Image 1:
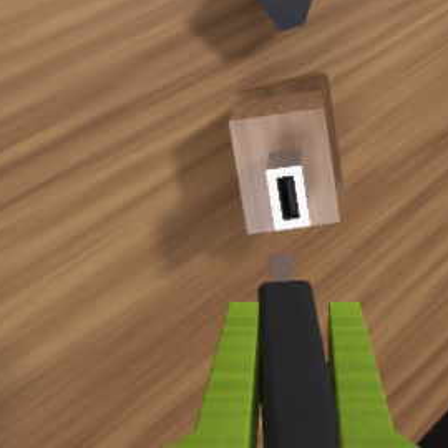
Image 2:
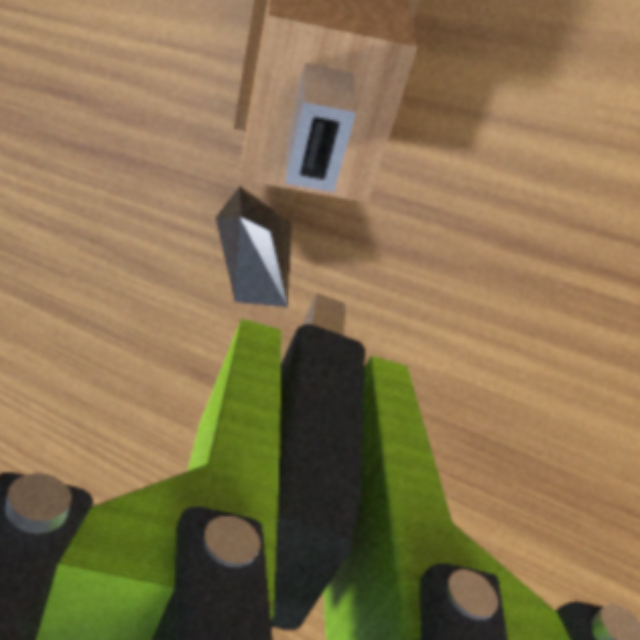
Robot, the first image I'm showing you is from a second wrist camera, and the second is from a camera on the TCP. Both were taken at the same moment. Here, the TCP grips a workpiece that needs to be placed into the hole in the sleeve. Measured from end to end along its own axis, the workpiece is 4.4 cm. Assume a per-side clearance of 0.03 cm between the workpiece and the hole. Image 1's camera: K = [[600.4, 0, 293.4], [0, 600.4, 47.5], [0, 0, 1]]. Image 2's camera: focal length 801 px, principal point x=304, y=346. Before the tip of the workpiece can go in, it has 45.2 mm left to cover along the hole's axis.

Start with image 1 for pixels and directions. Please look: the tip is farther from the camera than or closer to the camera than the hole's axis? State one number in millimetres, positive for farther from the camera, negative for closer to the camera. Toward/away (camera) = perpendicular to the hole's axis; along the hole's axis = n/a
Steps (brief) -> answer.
Image 1: tip at x=279, y=279, hole at x=288, y=198
Image 2: tip at x=316, y=329, hole at x=319, y=149
Let g be the gap along the axis, d the offset away from image 1's camera, and s the offset to the right in image 1
s ≈ -0.6 mm
In image 1 it looks 15.3 mm out along the axis: 0.38 g + 0.92 d = 15.3
In image 2 it looks 25.0 mm out along the axis: 0.51 g - 0.78 d - 0.36 s = 25.0
Solving: g = 45.4 mm, d = -2.1 mm
Final answer: -2.1

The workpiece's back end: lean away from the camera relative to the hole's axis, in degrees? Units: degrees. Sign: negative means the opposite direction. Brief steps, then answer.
If it were straight, the workpiece would be seen about 30° from end-on
It's seen about 37° from end-on
Its back end leans 37 - 30 = 7° farther from the camera, so its tip points closer to the camera
Final answer: 7

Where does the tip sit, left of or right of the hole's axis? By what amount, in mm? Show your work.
Tip at x=279, y=279, hole at x=288, y=198
Gap along the axis ≈ 45.2 mm
Pushed straight in, it lands at x=286, y=190
Its miss has a component of 2.1 px left
Scale that way ≈ 3.73 px/mm
Offset = 2.1 / 3.73 = 0.6 mm
Final answer: Left, 0.6 mm

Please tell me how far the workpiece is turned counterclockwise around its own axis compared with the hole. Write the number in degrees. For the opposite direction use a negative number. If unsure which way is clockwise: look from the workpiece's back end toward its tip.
-8

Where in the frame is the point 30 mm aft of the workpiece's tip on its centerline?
x=295, y=410

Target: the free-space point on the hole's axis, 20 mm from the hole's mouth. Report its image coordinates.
x=285, y=231

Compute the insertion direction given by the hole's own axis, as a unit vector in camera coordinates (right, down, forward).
[0.02, -0.15, 0.99]

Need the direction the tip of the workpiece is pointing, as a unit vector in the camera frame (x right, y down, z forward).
[-0.10, -0.27, 0.96]

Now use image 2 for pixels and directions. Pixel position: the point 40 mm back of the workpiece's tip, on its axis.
x=288, y=549

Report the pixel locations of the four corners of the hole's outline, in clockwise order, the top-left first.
x=312, y=115, x=340, y=121, x=325, y=180, x=298, y=175

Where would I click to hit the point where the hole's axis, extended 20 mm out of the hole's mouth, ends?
x=319, y=214

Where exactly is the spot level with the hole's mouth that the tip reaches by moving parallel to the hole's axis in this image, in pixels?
x=317, y=159
